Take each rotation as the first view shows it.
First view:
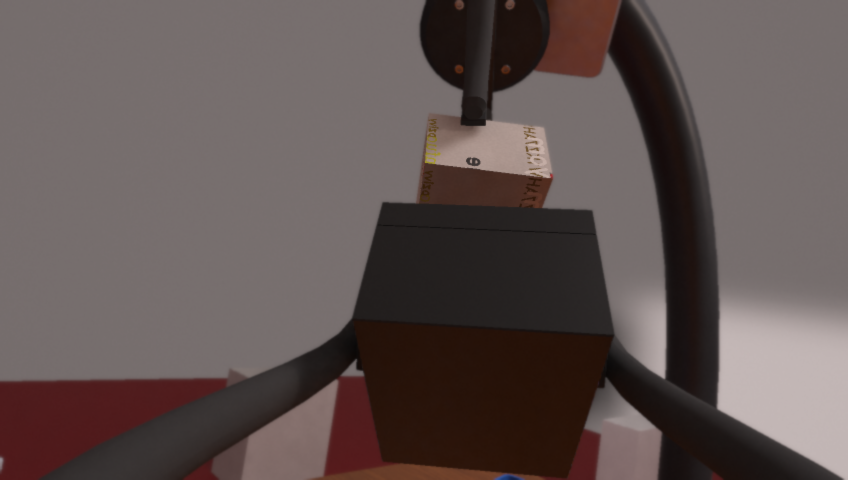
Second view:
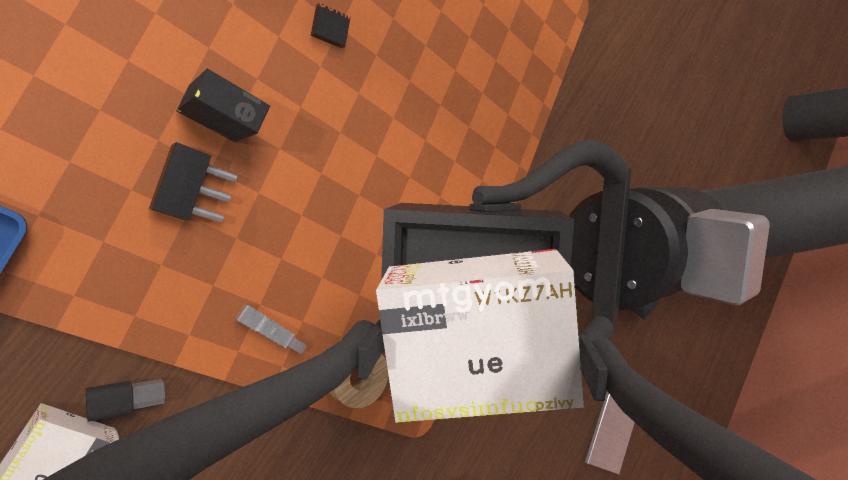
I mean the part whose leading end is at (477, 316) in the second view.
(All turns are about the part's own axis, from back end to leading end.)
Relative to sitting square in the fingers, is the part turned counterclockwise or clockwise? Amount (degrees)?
9° clockwise

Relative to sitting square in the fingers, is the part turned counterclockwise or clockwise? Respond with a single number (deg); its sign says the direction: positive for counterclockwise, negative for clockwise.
-9
